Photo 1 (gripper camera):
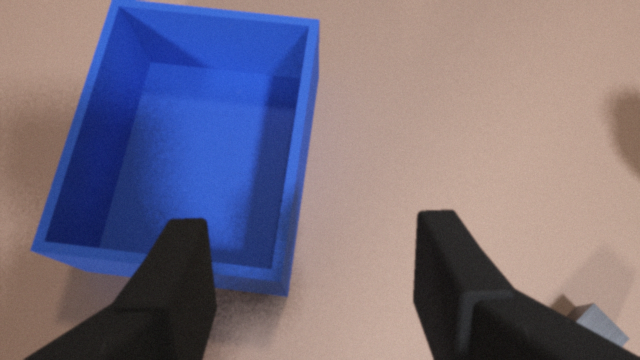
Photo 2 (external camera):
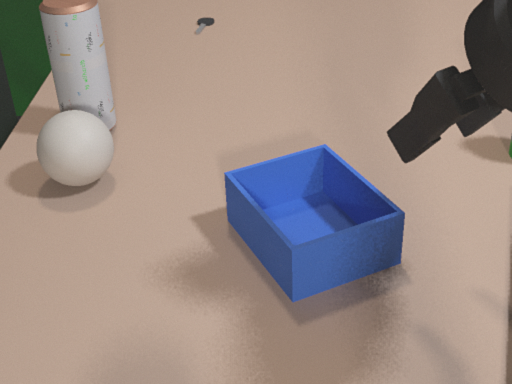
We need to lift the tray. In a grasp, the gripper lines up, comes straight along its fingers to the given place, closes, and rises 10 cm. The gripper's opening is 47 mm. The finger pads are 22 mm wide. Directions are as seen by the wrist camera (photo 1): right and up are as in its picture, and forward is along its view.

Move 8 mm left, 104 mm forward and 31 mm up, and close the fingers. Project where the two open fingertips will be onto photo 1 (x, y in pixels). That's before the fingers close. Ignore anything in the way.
(244, 155) and (350, 152)

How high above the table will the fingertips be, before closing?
22 mm

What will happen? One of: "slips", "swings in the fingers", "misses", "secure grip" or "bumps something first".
secure grip

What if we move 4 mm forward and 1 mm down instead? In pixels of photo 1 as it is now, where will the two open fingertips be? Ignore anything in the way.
(216, 266) and (410, 259)

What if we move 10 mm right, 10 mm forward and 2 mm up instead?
(260, 250) and (445, 243)

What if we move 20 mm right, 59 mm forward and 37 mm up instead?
(304, 130) and (437, 126)

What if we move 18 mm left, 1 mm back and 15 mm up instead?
(133, 200) and (336, 194)
